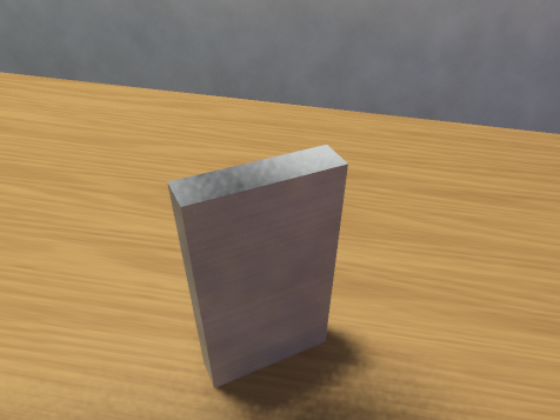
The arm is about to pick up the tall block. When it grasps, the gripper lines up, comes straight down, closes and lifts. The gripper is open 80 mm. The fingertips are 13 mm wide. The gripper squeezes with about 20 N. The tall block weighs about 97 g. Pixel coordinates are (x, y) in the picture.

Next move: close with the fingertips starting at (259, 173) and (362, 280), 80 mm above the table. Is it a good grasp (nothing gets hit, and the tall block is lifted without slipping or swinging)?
Yes.
